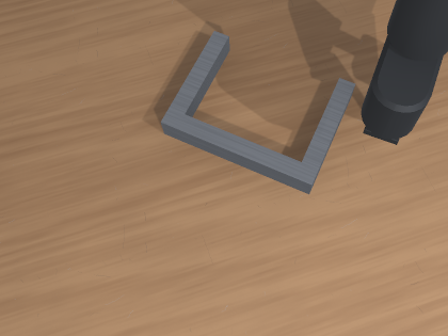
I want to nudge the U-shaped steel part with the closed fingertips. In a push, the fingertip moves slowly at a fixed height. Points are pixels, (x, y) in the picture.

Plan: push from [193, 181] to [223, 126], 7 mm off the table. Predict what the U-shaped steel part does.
It slides, and turns clockwise by about 10° (seen from above).
